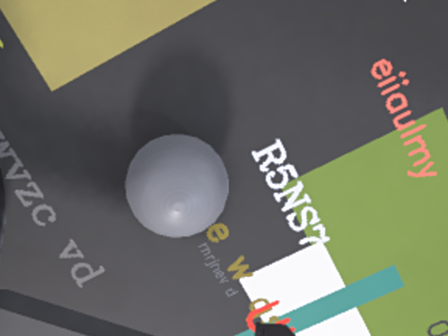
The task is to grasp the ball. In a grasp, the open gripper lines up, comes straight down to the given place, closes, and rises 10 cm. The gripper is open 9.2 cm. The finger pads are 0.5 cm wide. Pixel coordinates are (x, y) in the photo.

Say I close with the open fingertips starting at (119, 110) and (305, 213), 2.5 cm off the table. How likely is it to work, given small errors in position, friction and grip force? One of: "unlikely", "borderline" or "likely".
unlikely
